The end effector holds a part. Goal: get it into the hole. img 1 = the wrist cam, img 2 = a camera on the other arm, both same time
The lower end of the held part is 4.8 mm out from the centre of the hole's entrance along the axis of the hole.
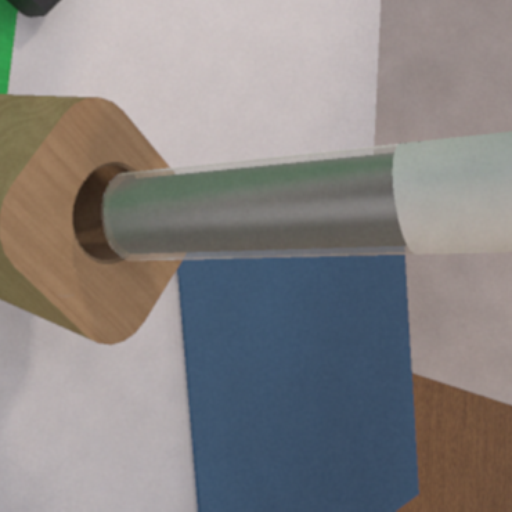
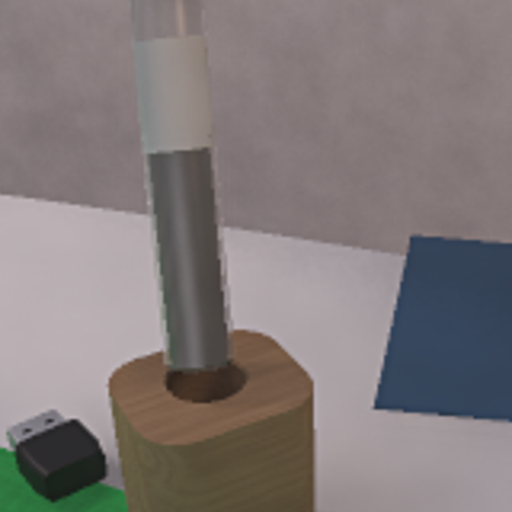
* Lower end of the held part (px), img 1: (123, 216)
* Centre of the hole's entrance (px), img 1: (112, 213)
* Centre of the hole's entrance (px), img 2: (205, 378)
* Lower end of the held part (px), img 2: (200, 363)
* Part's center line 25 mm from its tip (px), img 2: (188, 250)
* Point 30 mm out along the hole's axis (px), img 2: (196, 258)
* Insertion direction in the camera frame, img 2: [0.00, 0.83, 0.56]
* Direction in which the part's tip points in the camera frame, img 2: [0.07, 0.97, 0.24]
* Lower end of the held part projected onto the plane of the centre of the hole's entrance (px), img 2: (202, 382)
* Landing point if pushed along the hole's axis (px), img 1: (105, 212)
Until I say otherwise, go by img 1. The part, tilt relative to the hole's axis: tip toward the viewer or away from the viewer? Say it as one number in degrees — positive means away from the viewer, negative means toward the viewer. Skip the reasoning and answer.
-15
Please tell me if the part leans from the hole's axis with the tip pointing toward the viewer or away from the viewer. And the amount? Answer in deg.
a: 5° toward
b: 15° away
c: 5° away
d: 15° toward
d
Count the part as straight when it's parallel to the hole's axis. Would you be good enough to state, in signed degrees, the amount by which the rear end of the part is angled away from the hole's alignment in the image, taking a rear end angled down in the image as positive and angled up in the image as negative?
-14°
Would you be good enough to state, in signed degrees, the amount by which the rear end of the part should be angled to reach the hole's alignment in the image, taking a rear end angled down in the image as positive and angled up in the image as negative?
+14°
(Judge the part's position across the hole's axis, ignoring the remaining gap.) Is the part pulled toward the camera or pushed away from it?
pulled
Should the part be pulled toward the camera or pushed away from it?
pushed
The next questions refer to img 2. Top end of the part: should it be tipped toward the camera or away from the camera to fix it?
toward
